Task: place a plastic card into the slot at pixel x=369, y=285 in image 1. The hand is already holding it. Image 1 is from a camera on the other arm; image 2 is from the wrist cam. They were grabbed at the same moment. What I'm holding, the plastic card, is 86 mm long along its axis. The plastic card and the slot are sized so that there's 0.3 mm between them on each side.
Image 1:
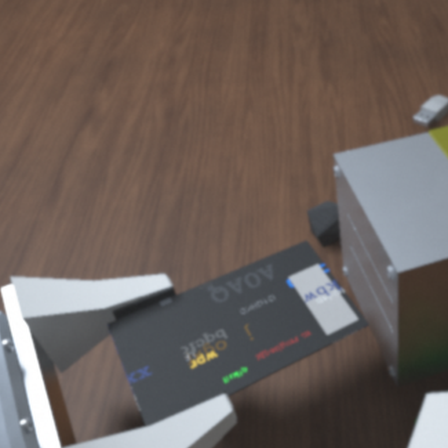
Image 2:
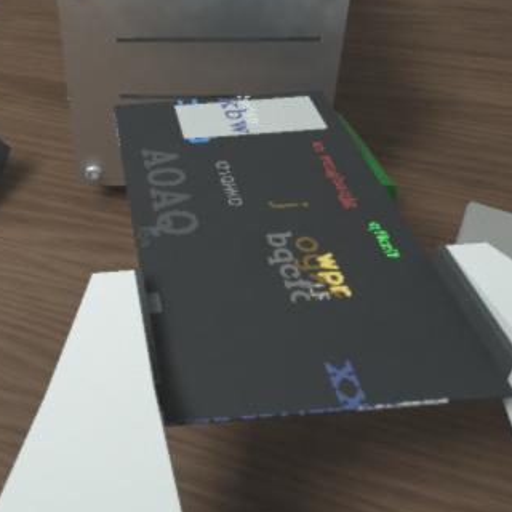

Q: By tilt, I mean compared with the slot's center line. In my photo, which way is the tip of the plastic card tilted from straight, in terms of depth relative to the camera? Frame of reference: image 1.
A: Away from the camera
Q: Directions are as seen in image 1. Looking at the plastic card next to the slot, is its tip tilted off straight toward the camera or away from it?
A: Its tip is tilted off away from the camera.
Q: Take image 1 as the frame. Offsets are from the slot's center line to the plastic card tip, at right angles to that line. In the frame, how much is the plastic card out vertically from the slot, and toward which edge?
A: 6.2 mm, toward the top edge
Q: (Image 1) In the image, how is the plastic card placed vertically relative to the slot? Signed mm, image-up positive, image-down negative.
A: +6.2 mm
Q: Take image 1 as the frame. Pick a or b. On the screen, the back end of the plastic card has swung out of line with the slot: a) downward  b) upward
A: a
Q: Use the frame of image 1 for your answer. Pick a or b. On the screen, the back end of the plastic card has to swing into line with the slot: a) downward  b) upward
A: b
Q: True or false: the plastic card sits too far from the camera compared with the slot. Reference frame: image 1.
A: False
